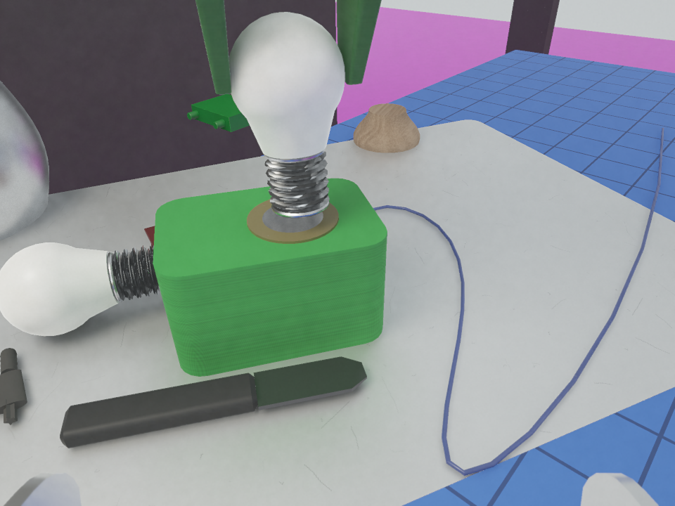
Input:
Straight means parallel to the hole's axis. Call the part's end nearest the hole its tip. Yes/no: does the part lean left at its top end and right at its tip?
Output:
yes
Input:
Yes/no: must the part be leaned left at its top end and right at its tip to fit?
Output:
no
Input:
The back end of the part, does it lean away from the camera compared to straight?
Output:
Yes
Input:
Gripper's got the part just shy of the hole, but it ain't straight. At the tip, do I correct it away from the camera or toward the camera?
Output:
Away
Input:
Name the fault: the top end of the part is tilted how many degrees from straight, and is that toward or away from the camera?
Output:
5 degrees away from the camera
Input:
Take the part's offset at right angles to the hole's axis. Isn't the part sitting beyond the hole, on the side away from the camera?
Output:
No
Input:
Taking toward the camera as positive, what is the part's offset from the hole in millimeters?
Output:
3.7 mm
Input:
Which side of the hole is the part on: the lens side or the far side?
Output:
the lens side
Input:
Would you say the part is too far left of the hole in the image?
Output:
No
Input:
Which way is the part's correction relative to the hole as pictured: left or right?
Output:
Left
